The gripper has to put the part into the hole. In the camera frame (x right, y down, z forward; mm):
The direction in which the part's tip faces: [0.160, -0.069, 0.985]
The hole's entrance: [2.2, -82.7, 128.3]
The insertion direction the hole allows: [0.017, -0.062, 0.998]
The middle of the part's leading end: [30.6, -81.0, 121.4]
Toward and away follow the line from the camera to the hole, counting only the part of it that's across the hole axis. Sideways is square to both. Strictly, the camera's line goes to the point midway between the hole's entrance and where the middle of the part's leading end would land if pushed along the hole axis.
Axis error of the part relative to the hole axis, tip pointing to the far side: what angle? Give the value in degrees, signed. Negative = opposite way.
2
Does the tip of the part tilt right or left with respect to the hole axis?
right
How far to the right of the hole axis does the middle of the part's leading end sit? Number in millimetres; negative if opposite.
28.2
